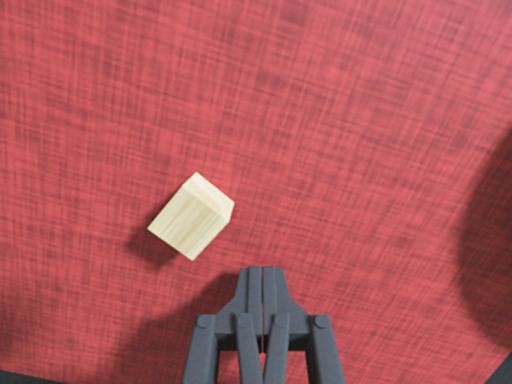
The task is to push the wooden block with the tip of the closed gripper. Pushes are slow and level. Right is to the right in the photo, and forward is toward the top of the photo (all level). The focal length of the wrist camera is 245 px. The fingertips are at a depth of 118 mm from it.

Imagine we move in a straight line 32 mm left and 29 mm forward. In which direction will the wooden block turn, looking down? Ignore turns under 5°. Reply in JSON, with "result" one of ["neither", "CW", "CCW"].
{"result": "CW"}

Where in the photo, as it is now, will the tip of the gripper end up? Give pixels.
(189, 224)

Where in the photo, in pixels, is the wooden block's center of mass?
(194, 214)
